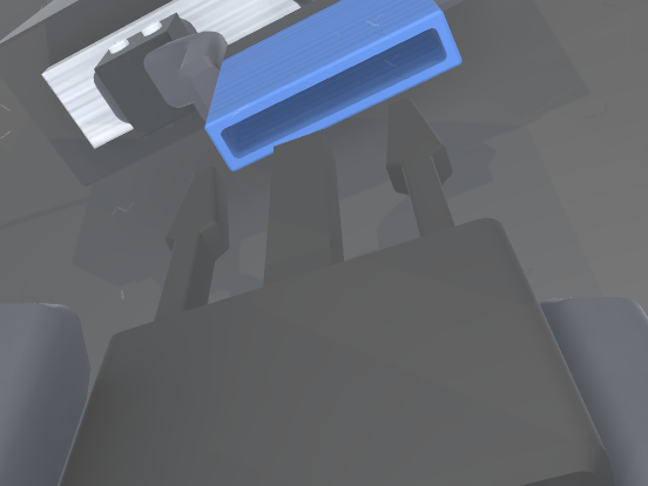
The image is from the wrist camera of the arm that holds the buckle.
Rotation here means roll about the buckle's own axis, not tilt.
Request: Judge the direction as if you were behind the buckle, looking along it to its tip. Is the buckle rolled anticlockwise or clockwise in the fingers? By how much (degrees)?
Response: 21° anticlockwise
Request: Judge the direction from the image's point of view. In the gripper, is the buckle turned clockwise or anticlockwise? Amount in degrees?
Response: 21° anticlockwise
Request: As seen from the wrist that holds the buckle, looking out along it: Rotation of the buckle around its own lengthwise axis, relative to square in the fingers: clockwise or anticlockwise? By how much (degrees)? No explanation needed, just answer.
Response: 21° anticlockwise
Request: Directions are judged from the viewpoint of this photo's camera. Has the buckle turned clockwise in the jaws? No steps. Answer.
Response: No
